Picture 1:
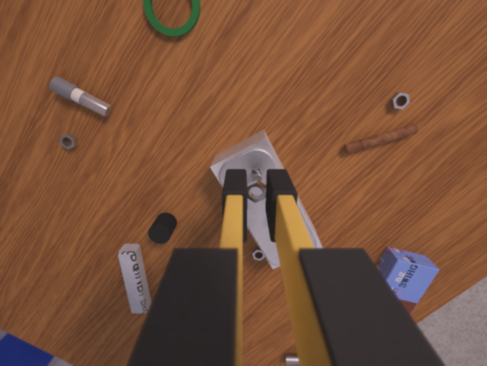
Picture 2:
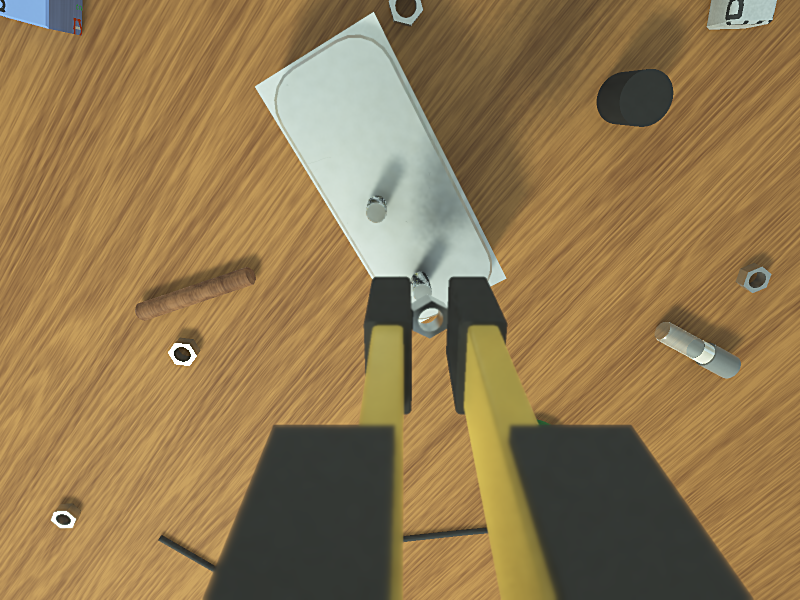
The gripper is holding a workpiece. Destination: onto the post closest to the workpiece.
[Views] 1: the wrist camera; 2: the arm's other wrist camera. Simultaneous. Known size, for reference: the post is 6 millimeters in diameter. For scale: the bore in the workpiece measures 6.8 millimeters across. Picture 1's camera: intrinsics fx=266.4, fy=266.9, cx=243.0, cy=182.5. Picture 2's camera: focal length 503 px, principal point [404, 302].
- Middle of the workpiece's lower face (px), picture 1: [257, 189]
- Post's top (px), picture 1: [256, 179]
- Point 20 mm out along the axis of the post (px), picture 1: [257, 193]
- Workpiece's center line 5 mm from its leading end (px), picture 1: [255, 193]
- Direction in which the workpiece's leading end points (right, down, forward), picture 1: [0.20, -0.34, 0.92]
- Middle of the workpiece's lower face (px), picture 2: [426, 312]
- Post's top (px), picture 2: [422, 293]
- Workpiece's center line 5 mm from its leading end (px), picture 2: [430, 319]
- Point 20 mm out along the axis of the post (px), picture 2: [427, 319]
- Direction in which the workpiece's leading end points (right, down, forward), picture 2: [-0.20, -0.39, 0.90]
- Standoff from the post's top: 15.0 mm
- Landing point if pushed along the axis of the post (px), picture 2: [422, 292]
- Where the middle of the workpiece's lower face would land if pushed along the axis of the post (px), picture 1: [256, 179]
